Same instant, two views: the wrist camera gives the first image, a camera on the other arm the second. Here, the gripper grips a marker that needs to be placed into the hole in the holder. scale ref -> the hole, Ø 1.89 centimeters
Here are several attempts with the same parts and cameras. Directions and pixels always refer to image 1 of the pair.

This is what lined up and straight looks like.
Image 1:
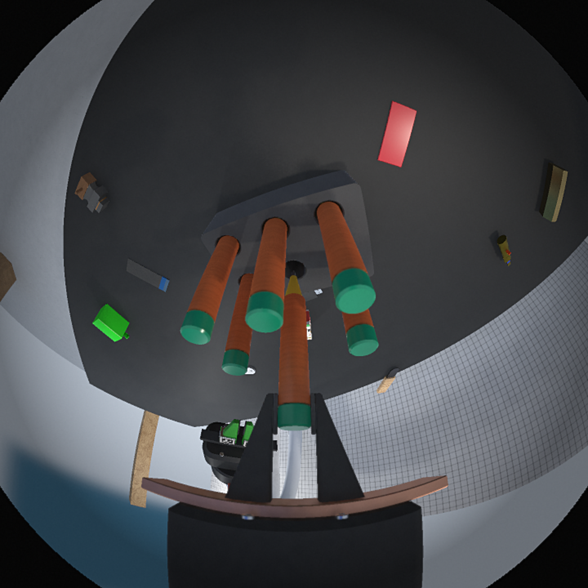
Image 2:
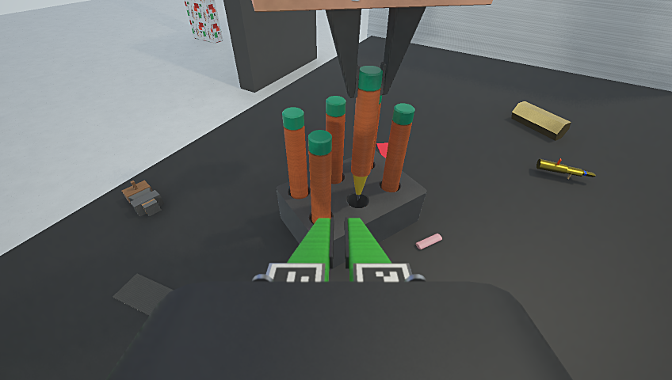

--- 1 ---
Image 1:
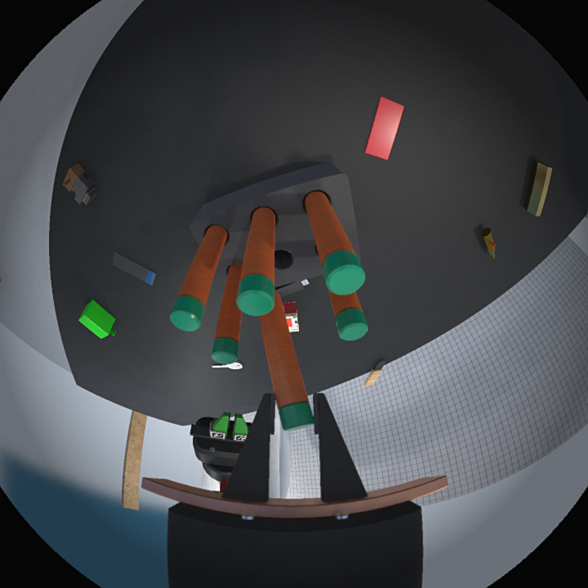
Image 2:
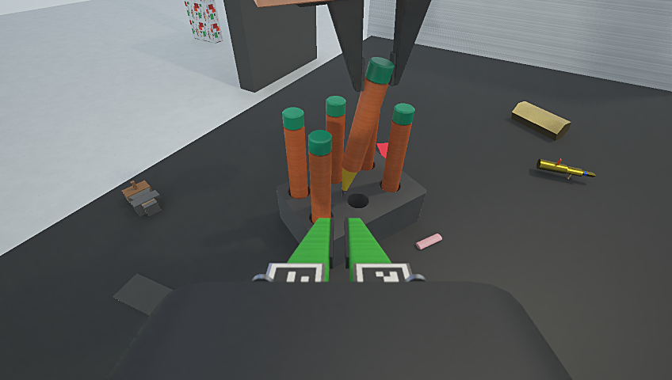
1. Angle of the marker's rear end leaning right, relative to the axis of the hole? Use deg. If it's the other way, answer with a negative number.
10.1
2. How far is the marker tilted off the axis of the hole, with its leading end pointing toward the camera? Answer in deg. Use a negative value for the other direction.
1.8
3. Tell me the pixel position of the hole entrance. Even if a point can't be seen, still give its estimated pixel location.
(281, 260)
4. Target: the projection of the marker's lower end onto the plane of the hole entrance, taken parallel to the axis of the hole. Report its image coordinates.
(262, 260)
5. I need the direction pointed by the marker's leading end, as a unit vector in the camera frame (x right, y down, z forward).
[-0.23, -0.73, 0.65]

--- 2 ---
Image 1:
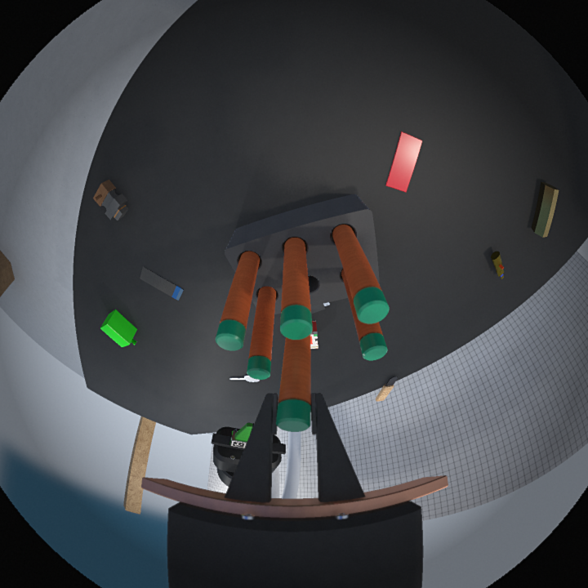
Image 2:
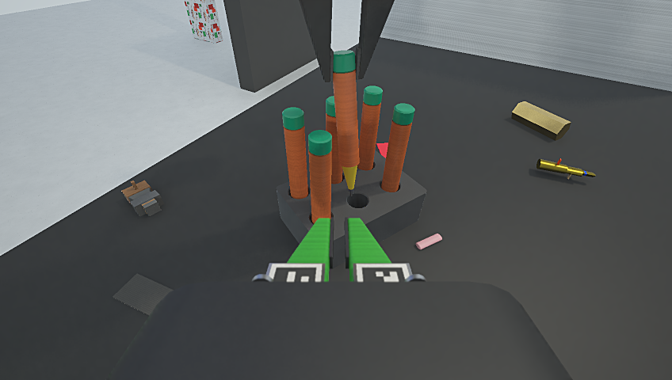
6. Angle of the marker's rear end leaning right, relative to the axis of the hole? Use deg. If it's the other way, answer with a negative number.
-2.6
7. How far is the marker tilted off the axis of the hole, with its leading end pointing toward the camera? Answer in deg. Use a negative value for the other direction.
-9.6
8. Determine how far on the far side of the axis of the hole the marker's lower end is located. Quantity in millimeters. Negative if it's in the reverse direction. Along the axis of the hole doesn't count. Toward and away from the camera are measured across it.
0.6
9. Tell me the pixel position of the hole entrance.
(308, 284)
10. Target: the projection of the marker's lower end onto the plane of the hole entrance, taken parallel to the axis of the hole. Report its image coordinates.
(300, 286)
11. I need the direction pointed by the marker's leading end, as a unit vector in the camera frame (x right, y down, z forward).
[0.05, -0.54, 0.84]

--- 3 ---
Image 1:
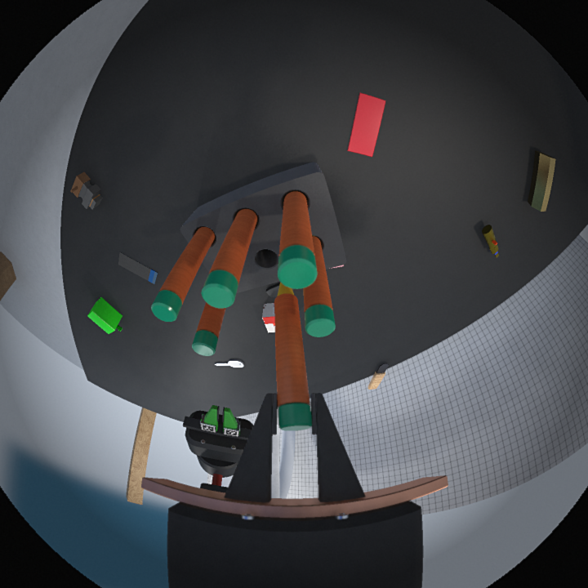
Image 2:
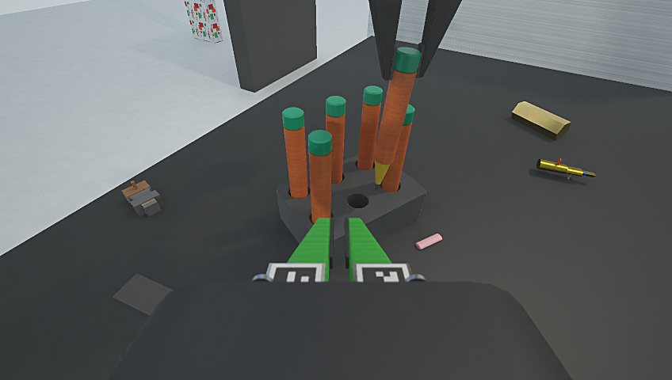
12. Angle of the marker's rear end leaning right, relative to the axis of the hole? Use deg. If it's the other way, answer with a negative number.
4.0
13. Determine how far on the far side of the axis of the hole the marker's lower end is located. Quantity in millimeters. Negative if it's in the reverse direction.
1.1
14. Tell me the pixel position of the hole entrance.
(266, 259)
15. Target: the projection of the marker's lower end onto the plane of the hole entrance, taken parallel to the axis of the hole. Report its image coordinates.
(284, 262)
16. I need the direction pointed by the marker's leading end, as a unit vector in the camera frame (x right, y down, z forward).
[-0.07, -0.70, 0.71]
